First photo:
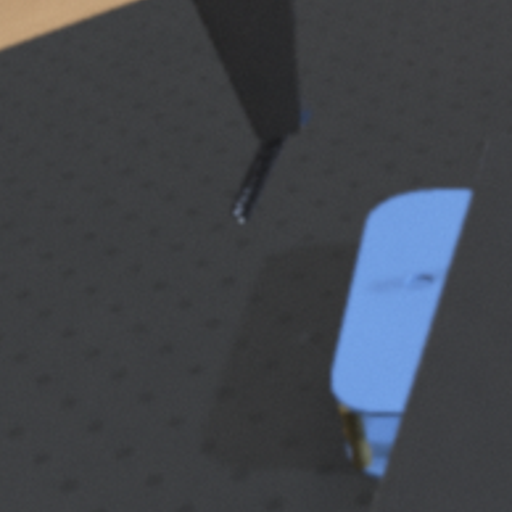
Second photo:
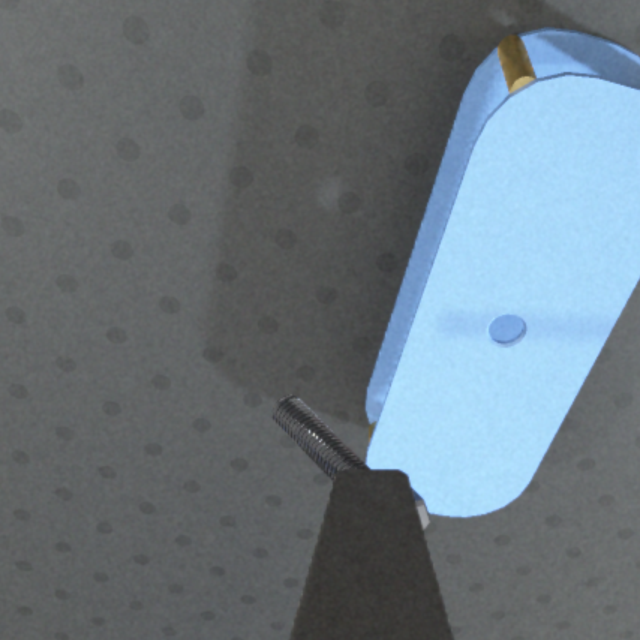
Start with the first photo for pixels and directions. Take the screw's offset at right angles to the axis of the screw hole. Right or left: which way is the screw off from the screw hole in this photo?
It's off to the left.

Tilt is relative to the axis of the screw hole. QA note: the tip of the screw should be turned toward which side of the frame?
Right

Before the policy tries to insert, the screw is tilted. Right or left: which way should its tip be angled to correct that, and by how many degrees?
Right, 34 degrees

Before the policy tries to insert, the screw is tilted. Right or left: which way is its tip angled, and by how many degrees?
Left, 34 degrees
